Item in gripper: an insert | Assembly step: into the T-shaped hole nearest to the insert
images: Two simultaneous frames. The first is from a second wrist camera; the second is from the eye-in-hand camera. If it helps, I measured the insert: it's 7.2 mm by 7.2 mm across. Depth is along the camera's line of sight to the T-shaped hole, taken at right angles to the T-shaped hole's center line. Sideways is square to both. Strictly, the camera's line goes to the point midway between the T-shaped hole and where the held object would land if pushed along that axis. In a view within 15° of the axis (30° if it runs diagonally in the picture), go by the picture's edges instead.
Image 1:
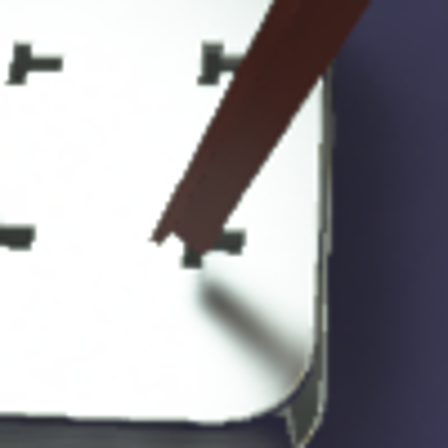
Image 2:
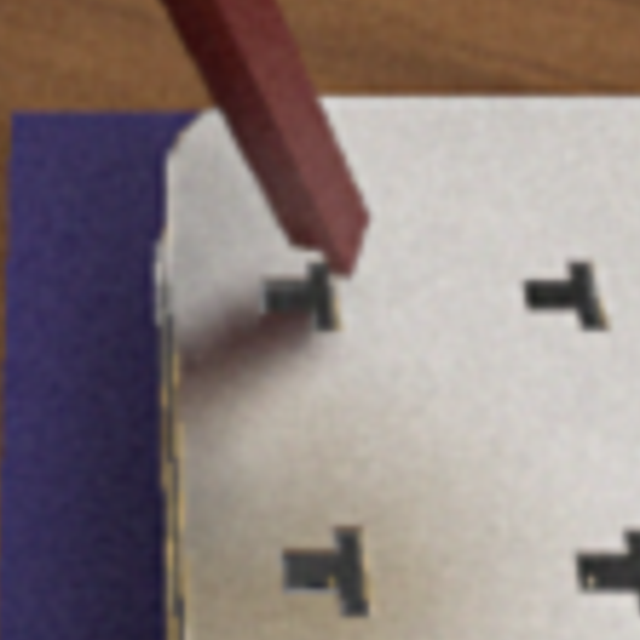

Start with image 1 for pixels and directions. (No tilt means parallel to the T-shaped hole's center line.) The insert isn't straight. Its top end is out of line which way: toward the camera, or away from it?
toward

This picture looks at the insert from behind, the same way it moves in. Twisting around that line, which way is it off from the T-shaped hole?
Clockwise.

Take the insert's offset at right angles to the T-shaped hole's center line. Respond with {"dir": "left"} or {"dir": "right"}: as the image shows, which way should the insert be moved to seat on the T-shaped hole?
{"dir": "right"}

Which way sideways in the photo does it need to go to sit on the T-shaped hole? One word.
right

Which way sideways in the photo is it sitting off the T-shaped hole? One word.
left

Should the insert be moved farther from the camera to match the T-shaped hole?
Yes

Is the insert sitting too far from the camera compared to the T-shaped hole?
No

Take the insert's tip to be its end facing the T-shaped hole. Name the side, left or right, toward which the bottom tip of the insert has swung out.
left

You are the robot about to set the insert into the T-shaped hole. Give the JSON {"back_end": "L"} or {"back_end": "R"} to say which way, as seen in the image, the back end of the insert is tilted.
{"back_end": "R"}
